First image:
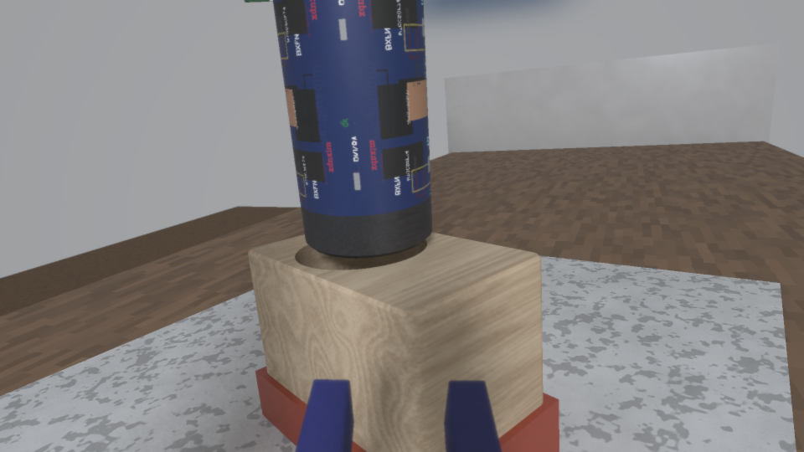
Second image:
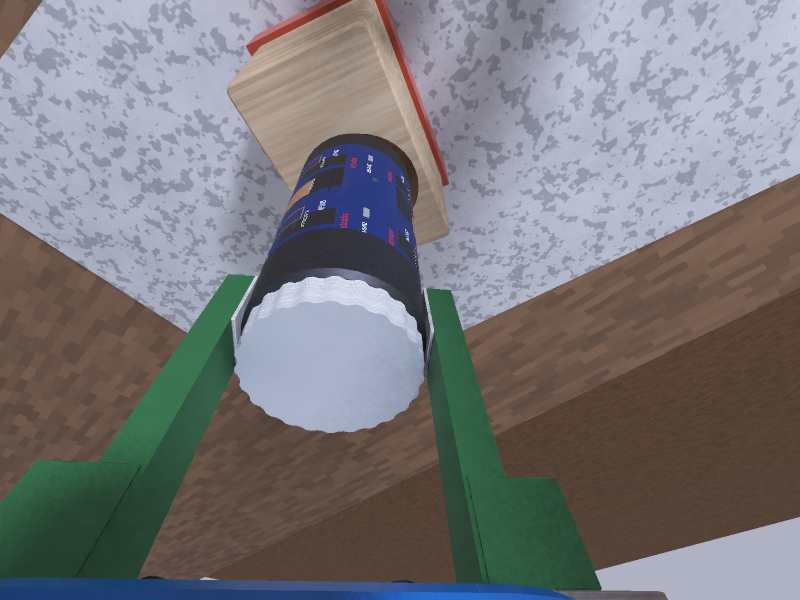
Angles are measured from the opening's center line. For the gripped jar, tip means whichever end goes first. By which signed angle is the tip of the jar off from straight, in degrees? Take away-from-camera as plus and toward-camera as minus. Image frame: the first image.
+6°

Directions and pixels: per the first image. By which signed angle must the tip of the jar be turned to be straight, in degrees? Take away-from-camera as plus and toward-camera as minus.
-6°

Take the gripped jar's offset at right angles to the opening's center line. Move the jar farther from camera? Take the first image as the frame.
Yes

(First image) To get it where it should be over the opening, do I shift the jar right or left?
left

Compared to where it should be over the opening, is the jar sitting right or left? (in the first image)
right
